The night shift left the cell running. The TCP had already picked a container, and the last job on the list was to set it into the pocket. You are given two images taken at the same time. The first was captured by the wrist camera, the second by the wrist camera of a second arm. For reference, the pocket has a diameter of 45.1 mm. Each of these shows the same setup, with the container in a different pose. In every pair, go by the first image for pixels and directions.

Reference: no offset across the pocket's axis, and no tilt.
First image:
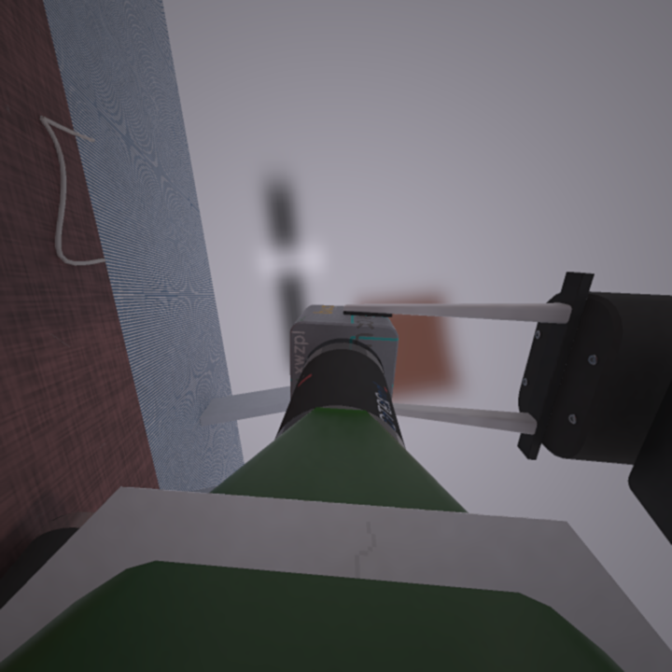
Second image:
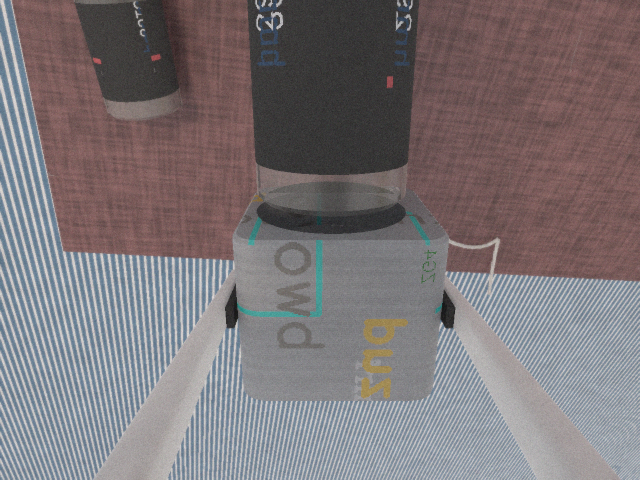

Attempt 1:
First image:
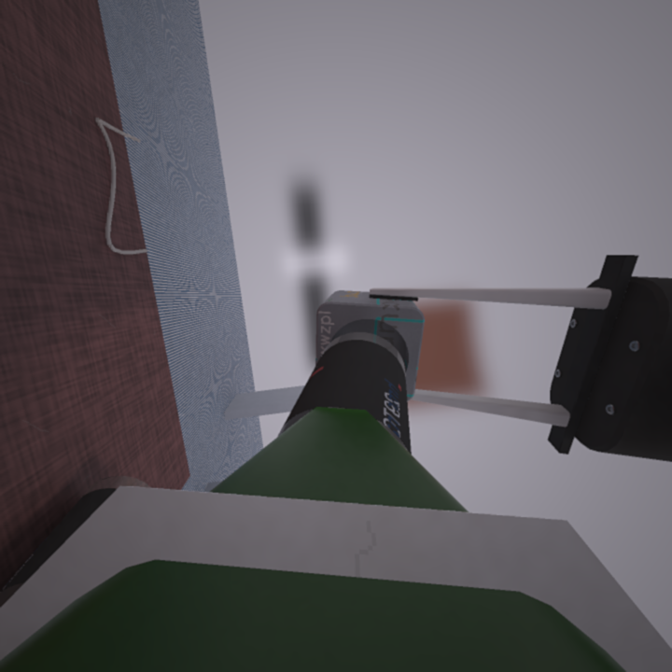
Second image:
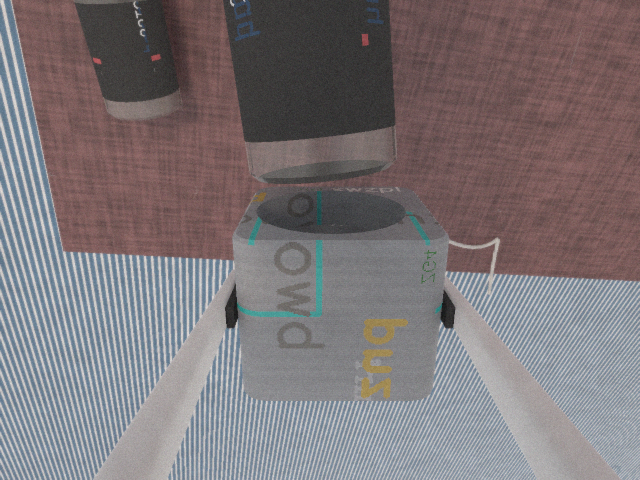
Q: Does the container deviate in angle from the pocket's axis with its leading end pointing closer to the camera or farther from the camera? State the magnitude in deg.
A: 6° closer
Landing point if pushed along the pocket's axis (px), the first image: (362, 361)

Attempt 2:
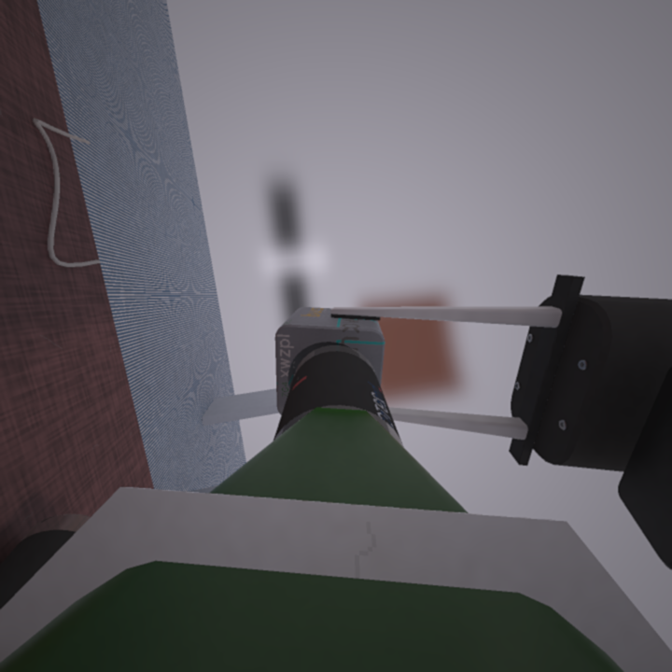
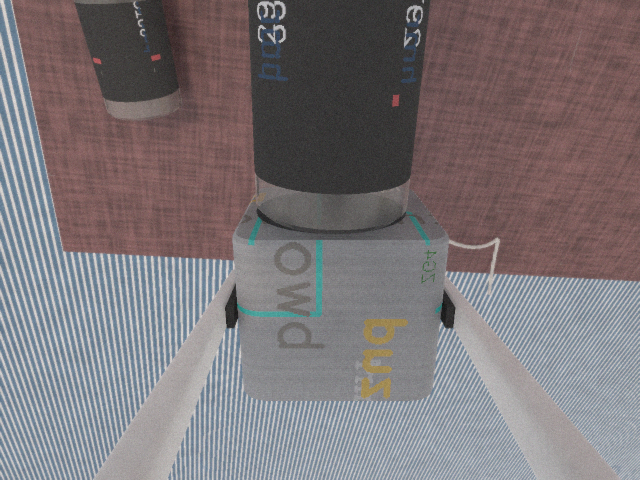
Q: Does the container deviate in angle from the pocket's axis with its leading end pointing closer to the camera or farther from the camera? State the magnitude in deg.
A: 2° farther
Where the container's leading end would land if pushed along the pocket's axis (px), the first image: (335, 381)

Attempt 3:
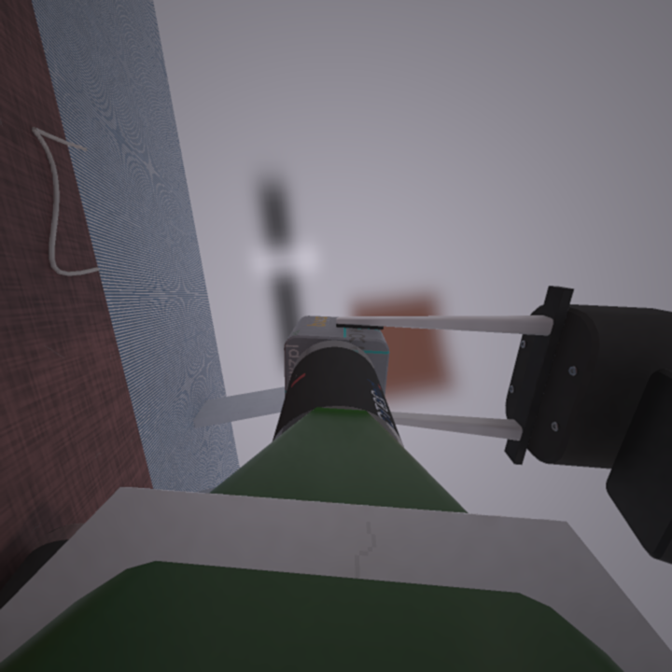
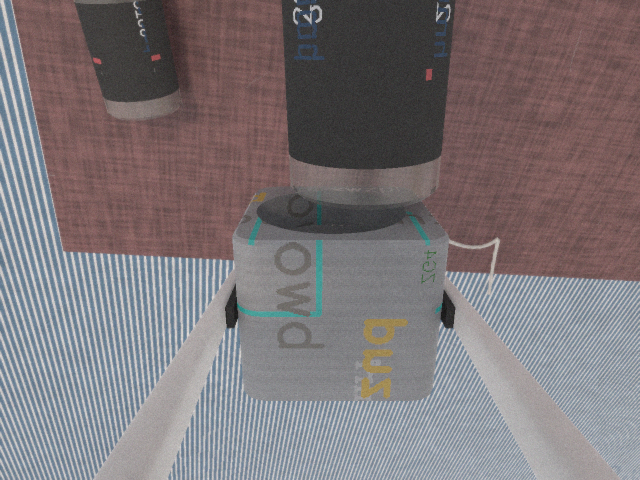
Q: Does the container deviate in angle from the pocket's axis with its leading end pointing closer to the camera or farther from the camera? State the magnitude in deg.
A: 1° closer
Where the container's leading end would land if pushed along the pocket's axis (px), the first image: (334, 372)

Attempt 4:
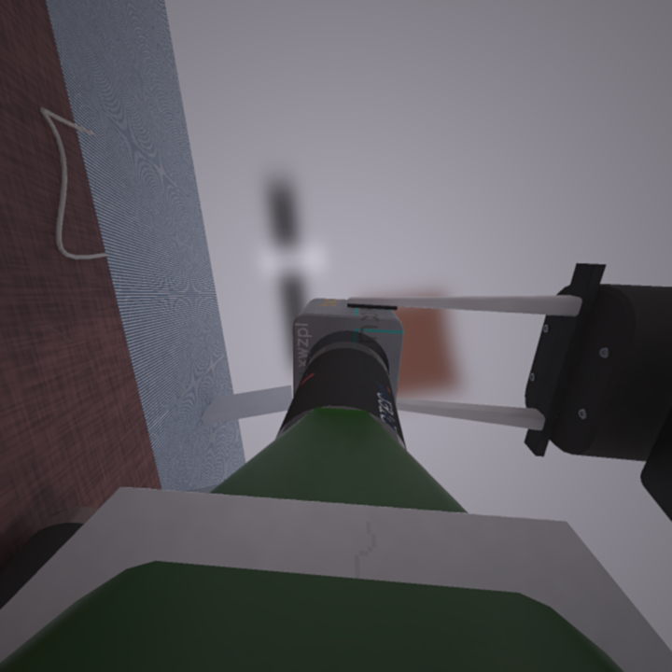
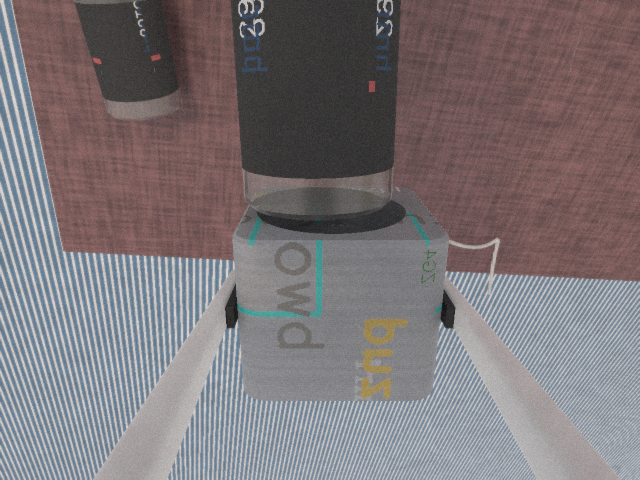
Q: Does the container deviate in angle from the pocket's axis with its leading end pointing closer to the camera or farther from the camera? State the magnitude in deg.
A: 1° closer
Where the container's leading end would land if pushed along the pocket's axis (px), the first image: (346, 377)

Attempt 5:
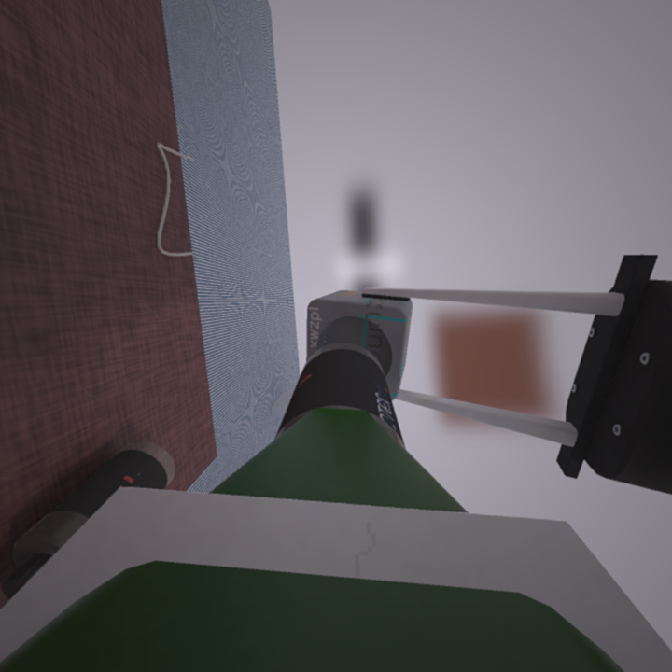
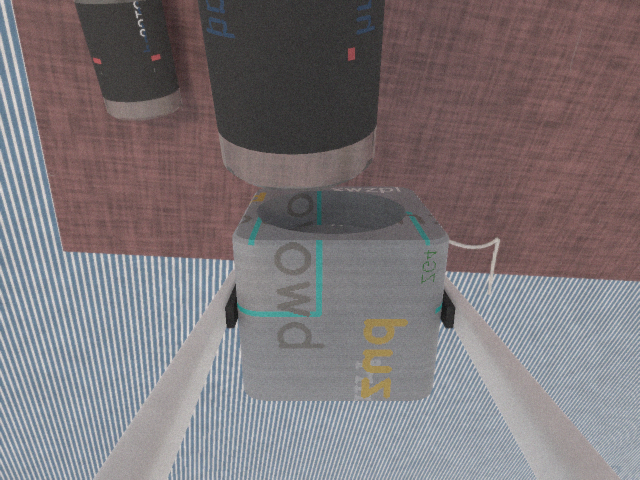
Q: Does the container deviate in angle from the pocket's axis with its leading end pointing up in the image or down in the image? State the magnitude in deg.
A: 1° up
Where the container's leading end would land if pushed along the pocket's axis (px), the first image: (350, 369)
